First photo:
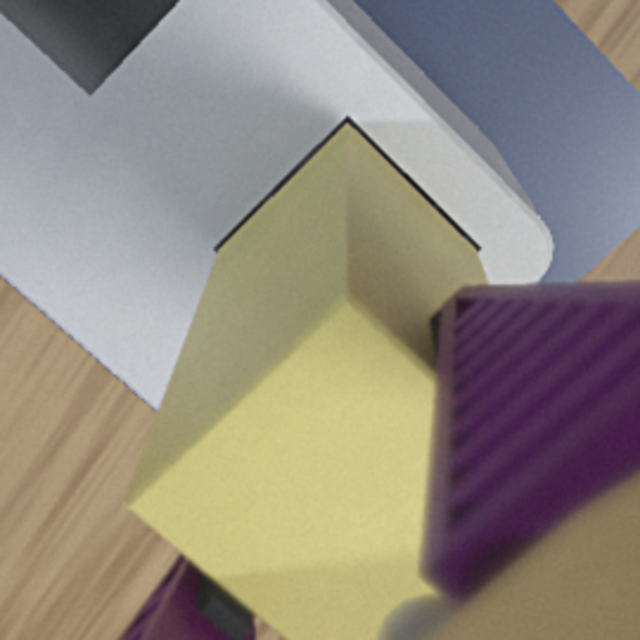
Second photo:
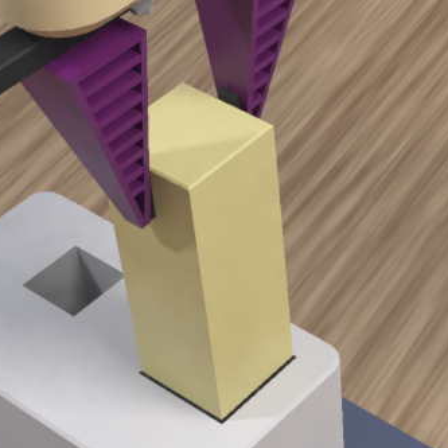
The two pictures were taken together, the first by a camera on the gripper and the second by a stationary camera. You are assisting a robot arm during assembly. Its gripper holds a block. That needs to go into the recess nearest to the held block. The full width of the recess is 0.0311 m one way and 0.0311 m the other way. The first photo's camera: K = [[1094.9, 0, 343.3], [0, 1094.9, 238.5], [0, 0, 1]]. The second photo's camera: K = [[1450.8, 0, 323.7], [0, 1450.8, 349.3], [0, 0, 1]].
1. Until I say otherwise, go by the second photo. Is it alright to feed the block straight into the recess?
Yes. It's lined up and straight, so slide it straight in.
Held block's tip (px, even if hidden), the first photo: (347, 249)
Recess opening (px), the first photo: (347, 248)
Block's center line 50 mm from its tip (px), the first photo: (347, 373)
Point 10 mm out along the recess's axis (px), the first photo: (347, 267)
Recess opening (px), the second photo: (217, 365)
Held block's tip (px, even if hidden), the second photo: (217, 364)
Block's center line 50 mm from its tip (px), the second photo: (198, 228)
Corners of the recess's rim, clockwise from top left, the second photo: (138, 373), (214, 309), (297, 356), (222, 424)
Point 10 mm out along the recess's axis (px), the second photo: (214, 339)
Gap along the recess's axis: 0 mm
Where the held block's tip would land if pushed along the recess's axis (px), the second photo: (217, 365)
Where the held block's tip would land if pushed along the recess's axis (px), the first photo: (347, 248)
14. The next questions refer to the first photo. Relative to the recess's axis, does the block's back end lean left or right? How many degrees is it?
0°
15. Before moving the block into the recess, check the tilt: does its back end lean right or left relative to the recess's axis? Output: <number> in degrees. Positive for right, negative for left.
0
